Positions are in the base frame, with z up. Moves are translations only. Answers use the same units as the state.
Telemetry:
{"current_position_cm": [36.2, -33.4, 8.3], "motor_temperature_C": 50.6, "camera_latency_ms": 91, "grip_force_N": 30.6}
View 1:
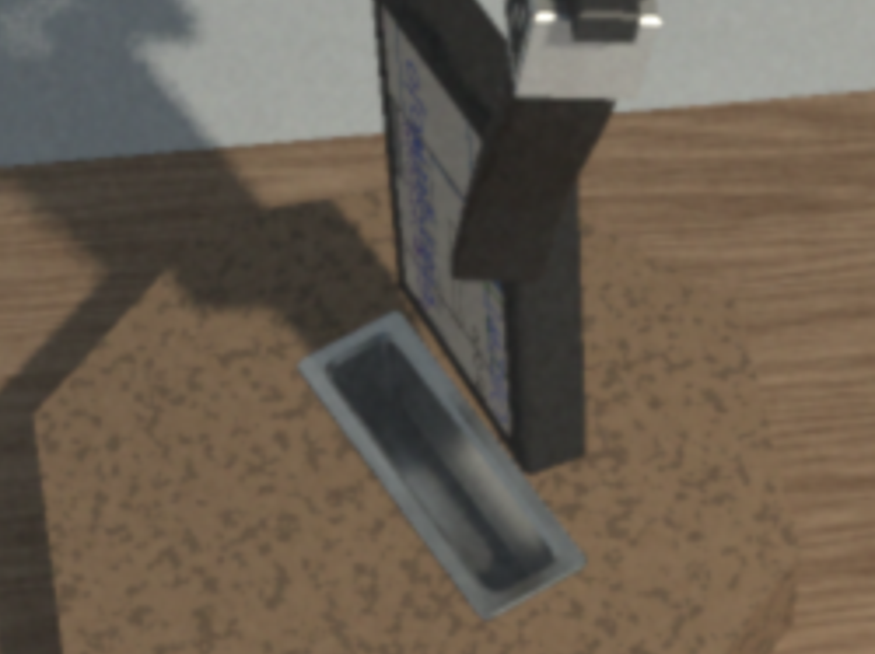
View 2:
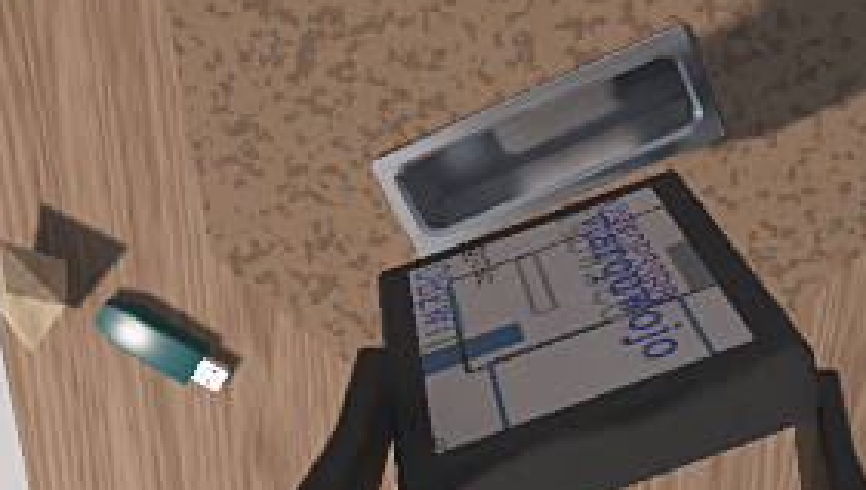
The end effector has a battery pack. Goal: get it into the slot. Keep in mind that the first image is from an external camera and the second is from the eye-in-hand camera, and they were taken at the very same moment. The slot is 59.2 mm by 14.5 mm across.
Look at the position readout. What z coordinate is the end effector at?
8.3 cm
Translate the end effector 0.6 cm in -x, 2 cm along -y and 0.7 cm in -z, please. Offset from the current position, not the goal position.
[-0.6, -2.0, -0.7]
